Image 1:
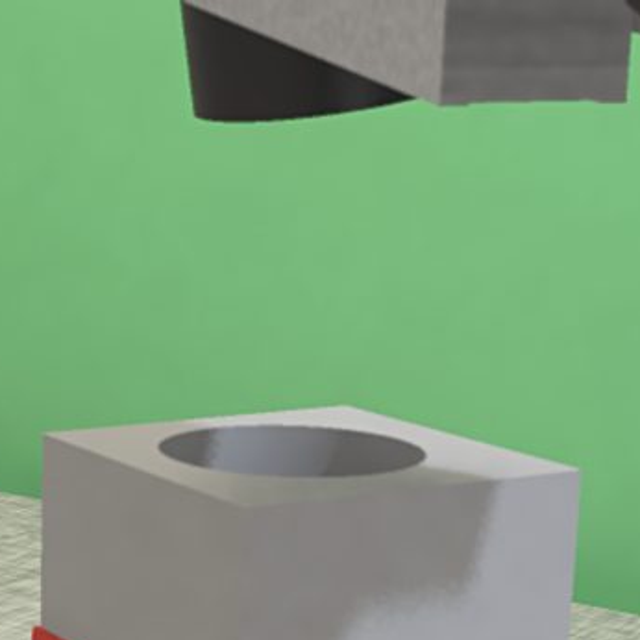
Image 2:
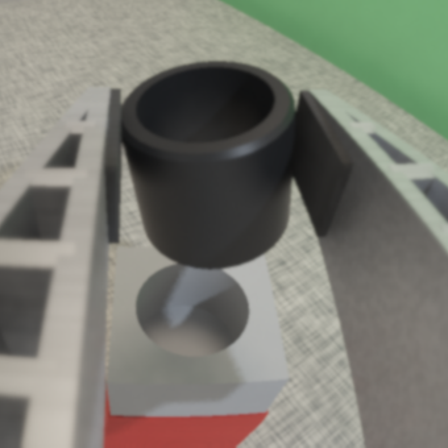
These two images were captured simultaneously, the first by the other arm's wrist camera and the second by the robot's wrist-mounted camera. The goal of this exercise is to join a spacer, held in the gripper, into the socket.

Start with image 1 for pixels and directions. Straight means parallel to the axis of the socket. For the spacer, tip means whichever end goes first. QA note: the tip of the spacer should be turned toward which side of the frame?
Left

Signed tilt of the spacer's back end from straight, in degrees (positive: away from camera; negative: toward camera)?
-7°

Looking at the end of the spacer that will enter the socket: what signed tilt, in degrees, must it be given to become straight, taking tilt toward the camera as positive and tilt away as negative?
7°

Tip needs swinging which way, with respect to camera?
Toward the camera.

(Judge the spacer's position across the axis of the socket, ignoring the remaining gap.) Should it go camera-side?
No.

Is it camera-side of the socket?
Yes.

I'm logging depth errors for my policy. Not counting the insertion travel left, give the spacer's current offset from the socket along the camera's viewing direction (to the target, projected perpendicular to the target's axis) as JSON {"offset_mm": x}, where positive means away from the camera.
{"offset_mm": -3.2}

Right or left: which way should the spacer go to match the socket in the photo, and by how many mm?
Left, 2.9 mm

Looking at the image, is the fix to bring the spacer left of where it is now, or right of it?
The fix is to bring it left.

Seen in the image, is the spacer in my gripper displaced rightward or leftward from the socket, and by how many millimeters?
Rightward, 2.9 mm
